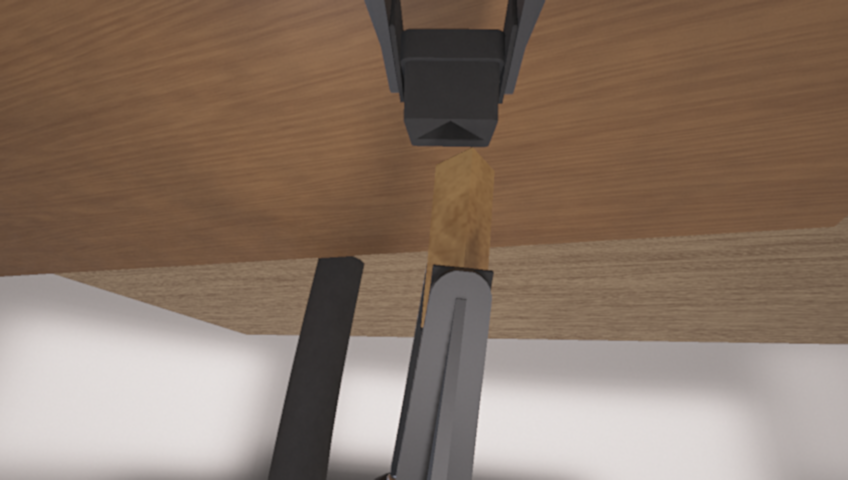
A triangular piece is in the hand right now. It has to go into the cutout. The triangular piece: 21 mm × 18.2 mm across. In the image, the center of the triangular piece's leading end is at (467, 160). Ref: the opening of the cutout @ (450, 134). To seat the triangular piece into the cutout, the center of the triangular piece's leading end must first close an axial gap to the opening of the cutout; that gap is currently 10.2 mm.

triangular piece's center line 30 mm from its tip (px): (461, 246)
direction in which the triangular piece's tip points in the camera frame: [0.09, -0.98, 0.17]
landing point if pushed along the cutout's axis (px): (468, 130)
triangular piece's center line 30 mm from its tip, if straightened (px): (465, 247)

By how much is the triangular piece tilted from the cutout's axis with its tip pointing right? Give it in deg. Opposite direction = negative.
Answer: 3

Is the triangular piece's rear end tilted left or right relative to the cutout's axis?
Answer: left

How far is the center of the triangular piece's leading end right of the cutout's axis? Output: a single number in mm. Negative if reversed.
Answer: 6.3

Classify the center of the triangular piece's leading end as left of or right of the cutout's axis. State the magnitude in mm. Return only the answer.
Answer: right, 6.3 mm

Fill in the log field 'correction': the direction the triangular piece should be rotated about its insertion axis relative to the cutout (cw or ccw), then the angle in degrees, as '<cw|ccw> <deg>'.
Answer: ccw 4

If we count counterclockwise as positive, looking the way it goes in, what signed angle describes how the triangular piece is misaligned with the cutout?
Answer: -4°

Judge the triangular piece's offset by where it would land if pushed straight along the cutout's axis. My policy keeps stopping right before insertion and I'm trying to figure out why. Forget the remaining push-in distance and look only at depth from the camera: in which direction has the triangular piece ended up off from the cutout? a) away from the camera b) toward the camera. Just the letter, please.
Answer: b

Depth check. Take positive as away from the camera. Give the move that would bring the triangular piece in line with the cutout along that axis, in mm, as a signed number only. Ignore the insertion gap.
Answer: +5.4

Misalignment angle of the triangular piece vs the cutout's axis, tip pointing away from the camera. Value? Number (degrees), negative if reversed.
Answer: 9

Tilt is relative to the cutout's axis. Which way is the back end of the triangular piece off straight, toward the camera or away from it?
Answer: Toward the camera, by 9°.
